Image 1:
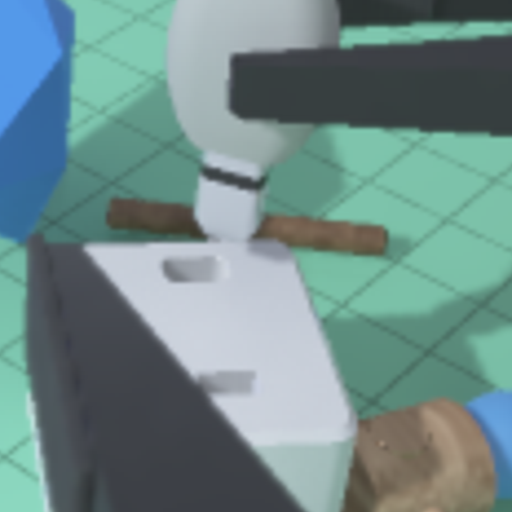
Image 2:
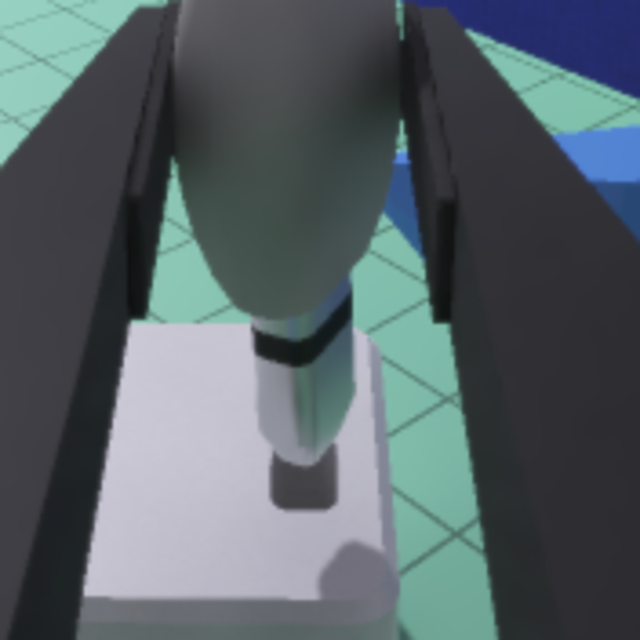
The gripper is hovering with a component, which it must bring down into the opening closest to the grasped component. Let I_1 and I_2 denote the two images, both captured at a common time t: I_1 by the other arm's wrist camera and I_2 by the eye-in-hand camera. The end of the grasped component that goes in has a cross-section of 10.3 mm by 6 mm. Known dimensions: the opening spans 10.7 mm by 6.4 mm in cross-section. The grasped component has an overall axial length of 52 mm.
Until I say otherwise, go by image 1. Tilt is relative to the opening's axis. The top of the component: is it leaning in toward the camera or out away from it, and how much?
In toward the camera, 3 degrees
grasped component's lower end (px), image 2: (309, 441)
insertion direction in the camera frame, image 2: [-0.01, 0.93, 0.37]

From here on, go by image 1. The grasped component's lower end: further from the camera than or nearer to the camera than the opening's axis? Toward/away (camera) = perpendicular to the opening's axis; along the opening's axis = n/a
further

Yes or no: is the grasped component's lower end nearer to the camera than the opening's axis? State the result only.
no
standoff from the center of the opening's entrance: 7.0 mm
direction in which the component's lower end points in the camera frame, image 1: [0.01, 0.77, 0.64]

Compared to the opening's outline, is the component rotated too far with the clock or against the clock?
with

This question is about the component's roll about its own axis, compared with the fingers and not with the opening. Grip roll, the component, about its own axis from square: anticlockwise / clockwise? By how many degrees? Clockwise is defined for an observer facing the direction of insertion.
clockwise, 29°

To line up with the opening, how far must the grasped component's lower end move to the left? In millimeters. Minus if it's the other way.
4.0

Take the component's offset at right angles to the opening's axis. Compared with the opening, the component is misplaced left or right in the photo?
Right
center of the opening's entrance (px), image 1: (195, 268)
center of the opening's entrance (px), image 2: (304, 471)
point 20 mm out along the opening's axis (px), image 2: (307, 294)
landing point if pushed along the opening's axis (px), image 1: (221, 266)
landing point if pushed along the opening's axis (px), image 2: (308, 502)
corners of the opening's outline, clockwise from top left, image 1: (159, 257), (224, 255), (232, 280), (166, 282)
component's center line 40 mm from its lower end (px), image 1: (255, 26)
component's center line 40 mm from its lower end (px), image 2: (289, 43)
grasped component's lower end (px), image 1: (225, 232)
